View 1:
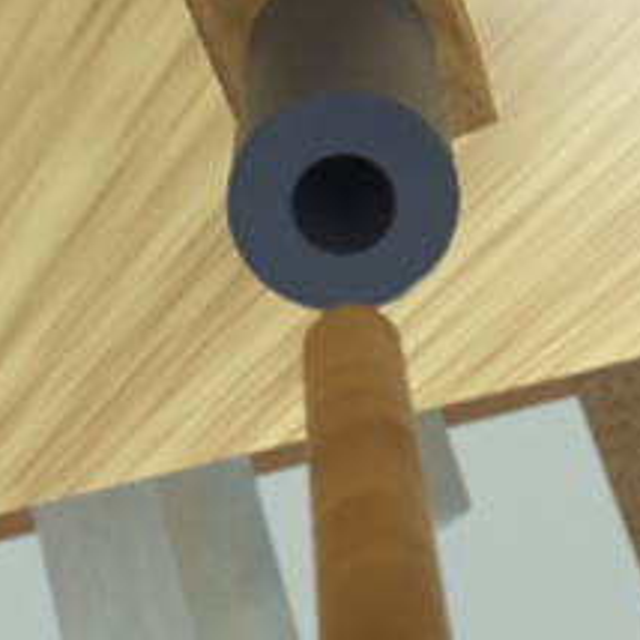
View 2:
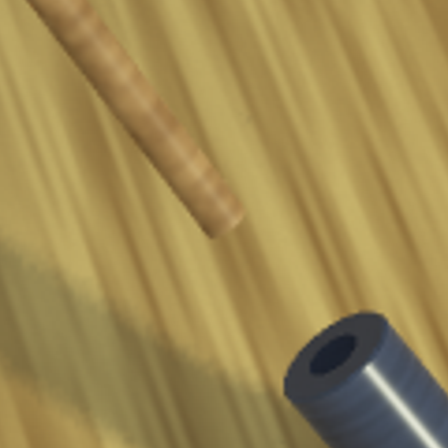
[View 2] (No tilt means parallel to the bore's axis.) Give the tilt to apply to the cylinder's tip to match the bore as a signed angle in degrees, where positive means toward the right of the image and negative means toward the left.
+2.4°
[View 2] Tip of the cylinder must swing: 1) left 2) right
2
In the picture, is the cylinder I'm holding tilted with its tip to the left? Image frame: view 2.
Yes
